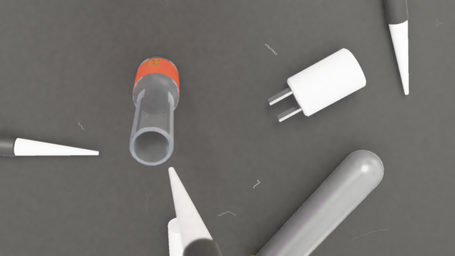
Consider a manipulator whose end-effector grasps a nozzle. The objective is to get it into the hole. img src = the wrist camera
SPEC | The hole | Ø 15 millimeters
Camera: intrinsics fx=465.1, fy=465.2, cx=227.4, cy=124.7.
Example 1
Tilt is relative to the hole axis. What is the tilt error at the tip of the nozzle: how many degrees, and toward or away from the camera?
2° toward the camera
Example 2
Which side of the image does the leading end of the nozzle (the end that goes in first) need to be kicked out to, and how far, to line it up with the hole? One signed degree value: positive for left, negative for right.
-11°
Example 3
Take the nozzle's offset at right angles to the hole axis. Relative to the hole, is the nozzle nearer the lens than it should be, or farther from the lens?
Farther
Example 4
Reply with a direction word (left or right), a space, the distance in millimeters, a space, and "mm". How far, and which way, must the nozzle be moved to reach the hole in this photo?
left 8.4 mm
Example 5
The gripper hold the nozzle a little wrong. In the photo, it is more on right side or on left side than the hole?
Right side
